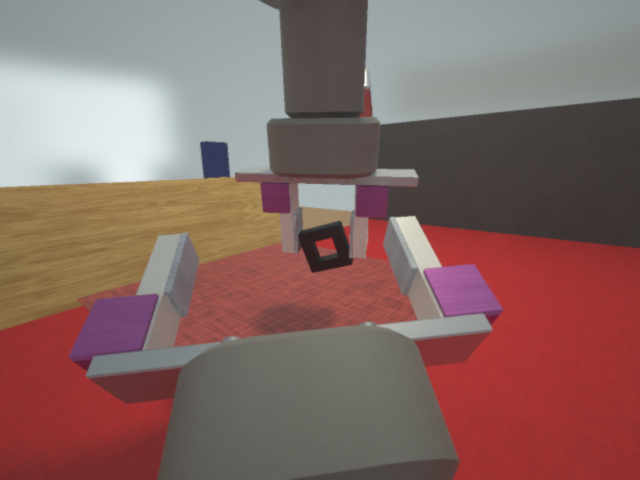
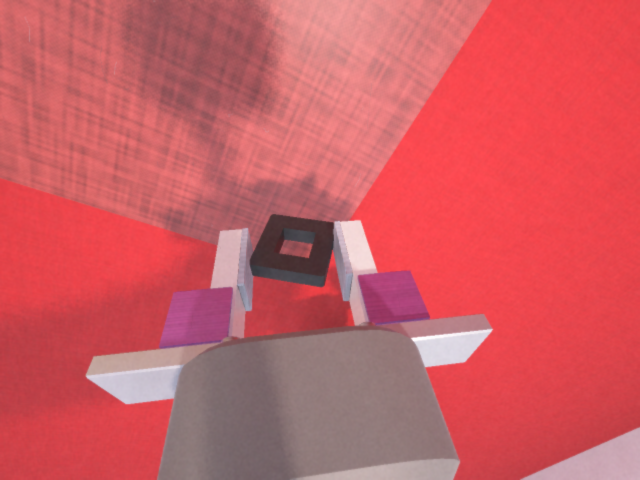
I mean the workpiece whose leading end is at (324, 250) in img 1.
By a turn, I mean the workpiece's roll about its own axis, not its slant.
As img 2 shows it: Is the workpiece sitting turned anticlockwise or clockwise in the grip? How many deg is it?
18° clockwise
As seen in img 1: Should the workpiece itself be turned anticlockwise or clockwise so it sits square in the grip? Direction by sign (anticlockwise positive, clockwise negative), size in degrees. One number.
-18
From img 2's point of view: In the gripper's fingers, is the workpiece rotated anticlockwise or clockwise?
Clockwise
